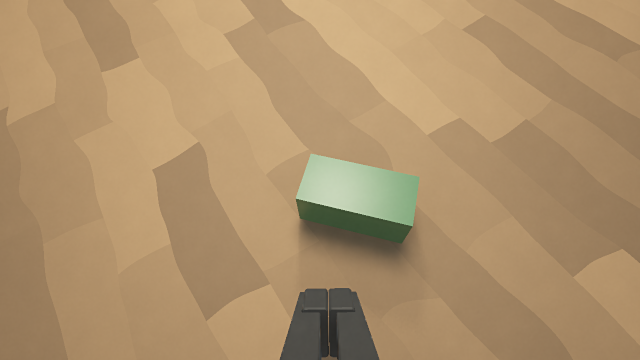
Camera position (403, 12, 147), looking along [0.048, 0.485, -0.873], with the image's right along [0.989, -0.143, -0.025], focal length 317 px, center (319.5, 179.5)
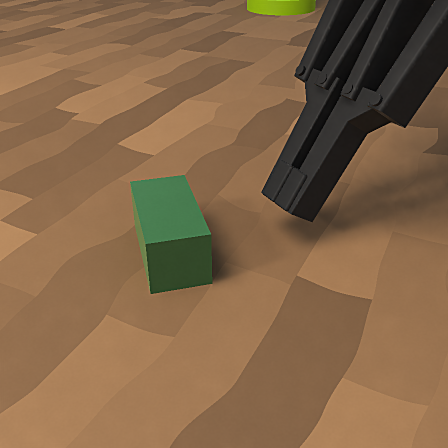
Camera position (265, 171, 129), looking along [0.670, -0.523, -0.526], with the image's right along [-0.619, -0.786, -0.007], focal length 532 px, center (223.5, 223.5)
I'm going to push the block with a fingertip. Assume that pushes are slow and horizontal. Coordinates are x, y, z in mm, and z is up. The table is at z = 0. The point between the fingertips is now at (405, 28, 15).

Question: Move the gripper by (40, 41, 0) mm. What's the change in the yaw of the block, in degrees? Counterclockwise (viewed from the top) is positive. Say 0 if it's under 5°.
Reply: 40

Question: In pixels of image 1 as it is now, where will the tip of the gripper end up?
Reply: (400, 201)

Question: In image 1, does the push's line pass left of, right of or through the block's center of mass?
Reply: Right of it

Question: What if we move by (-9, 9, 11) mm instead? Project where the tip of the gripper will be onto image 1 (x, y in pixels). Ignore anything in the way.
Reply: (300, 283)

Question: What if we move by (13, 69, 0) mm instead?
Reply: (333, 158)
